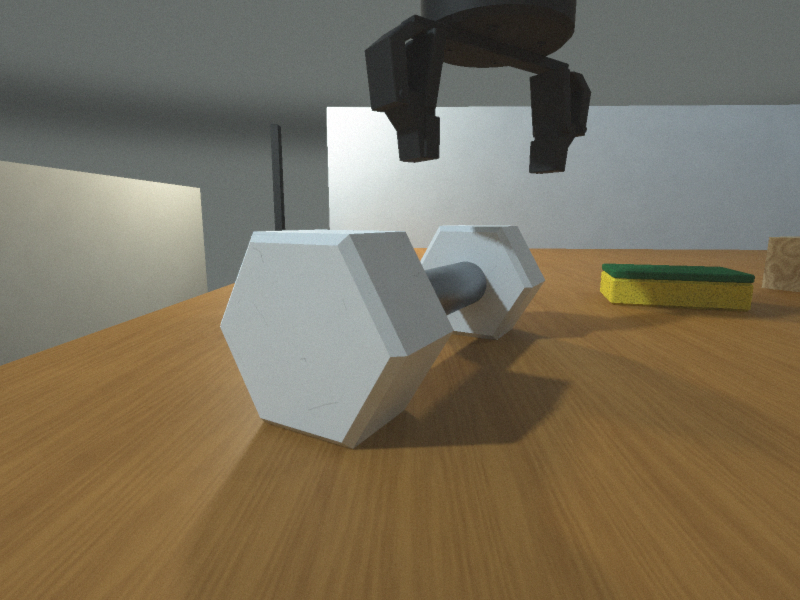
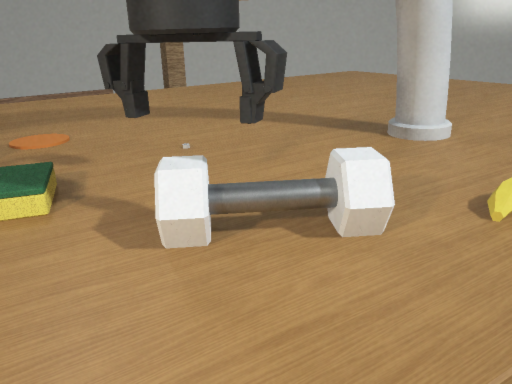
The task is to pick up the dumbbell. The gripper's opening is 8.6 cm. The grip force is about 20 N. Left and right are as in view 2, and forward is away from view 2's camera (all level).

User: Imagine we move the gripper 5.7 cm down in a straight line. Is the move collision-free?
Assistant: No.
